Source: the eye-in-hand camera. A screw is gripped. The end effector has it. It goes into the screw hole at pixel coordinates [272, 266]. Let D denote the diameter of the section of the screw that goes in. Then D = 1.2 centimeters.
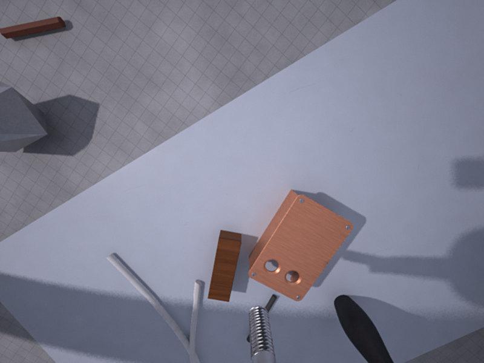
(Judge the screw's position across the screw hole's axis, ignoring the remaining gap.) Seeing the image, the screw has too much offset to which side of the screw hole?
The left
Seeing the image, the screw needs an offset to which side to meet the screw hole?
The right
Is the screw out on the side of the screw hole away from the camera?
No
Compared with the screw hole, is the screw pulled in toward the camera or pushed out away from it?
Pulled in
